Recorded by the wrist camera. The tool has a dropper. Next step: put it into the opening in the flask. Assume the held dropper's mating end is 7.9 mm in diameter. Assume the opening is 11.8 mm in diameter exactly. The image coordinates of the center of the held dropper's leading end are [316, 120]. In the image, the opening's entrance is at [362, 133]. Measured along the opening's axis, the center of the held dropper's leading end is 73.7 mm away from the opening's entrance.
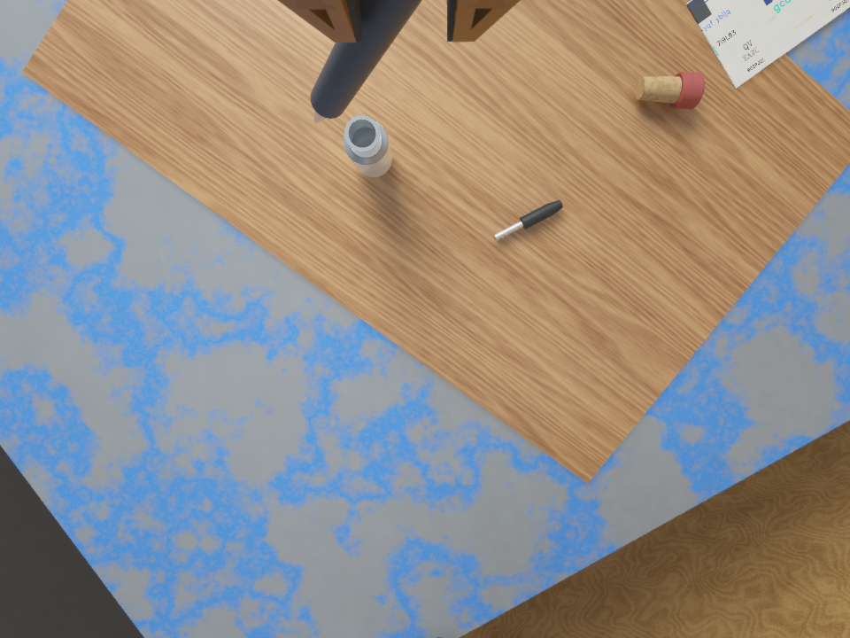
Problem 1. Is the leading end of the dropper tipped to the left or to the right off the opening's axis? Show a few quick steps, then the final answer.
Leading end at [316, 120]
50 mm back along its center line: [360, 46]
If it were straight, that would be at [276, 69]
The difference has a component of 82.6 px to the right
At about 4.69 px/mm, that's 82.6 / 4.69 = 17.6 mm
Its top leans asin(17.6 / 50) = 21° that way, so its leading end points to the left
Answer: Left
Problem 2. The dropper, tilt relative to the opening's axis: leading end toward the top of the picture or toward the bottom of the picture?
Down
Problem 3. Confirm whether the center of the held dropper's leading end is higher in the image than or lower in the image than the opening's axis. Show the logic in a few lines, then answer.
Leading end at [316, 120], opening at [362, 133]
Gap along the axis ≈ 73.7 mm
Pushed straight in, it lands at [345, 157]
Its miss has a component of 23.8 px toward the bottom of the picture
Scale that way ≈ 2.38 px/mm
Offset = 23.8 / 2.38 = 10.0 mm
Answer: Lower
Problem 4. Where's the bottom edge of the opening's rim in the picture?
[362, 147]
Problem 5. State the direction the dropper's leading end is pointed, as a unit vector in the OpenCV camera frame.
[-0.38, -0.01, 0.92]
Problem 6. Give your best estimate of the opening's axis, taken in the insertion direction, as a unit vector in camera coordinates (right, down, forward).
[-0.03, -0.14, 0.99]
